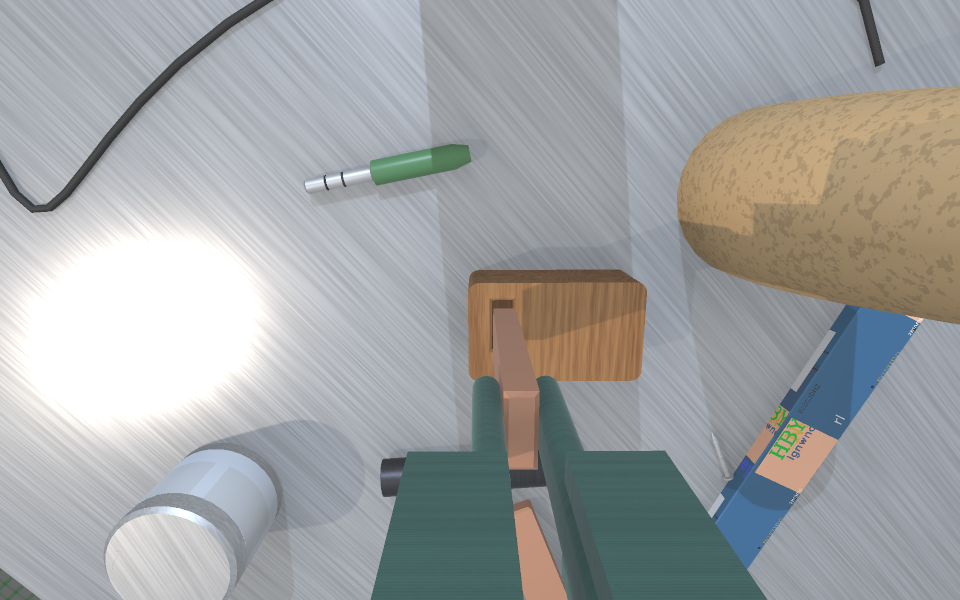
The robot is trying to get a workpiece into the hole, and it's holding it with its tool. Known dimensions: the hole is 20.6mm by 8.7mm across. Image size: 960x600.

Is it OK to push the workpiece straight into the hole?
Yes. It's lined up and straight, so slide it straight in.

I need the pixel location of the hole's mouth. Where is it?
(502, 325)

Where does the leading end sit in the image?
(503, 333)

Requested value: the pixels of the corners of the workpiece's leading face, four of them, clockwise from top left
(496, 310), (512, 310), (511, 355), (496, 355)

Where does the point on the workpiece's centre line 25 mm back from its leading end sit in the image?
(507, 353)

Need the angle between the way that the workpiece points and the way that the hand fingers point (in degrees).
0.0

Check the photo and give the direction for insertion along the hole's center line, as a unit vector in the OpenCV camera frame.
[0.00, -0.24, 0.97]

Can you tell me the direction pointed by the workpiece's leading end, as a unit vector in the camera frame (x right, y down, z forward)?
[0.00, -0.24, 0.97]

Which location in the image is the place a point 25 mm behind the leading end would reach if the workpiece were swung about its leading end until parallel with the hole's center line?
(507, 353)

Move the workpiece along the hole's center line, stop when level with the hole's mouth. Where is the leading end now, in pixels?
(502, 325)

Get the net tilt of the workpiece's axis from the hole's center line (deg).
0.0
